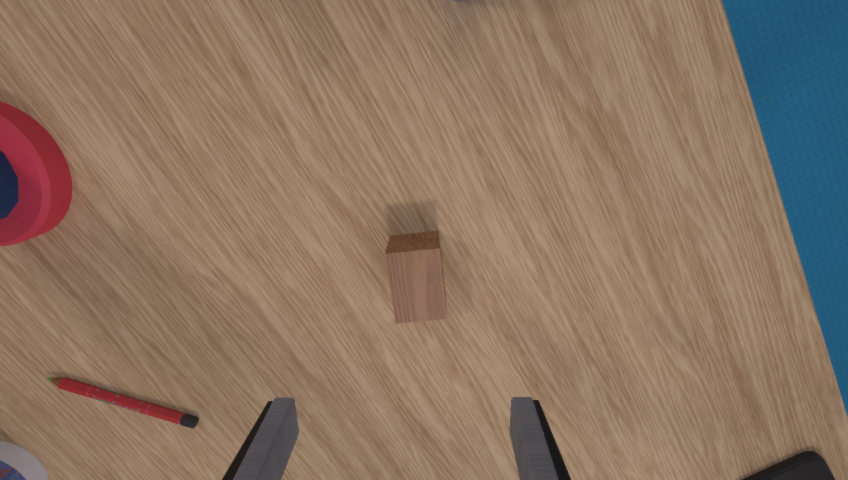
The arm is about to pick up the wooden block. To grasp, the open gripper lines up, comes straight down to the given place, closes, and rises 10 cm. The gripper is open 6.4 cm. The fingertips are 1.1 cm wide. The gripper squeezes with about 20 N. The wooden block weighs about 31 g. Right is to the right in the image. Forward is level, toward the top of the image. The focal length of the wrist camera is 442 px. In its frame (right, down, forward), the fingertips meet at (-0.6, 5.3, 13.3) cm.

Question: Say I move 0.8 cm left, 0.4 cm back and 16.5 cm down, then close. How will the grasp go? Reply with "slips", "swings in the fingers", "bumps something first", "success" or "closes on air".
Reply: success

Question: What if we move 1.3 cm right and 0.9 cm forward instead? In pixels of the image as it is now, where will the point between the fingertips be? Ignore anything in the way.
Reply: (447, 389)

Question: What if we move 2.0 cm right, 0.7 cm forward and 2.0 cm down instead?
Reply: (464, 358)

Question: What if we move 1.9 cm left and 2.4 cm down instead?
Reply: (352, 366)
